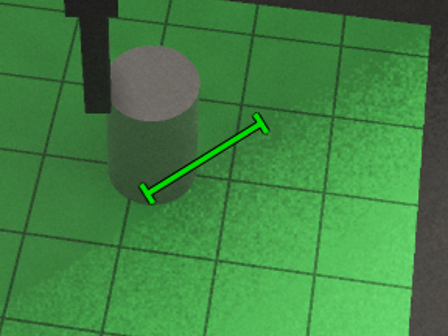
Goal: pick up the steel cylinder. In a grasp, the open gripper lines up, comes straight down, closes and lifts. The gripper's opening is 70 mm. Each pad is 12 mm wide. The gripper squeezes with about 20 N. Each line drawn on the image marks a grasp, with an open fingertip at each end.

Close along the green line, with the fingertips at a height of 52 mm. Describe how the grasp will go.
The fingers miss it, and close on air.
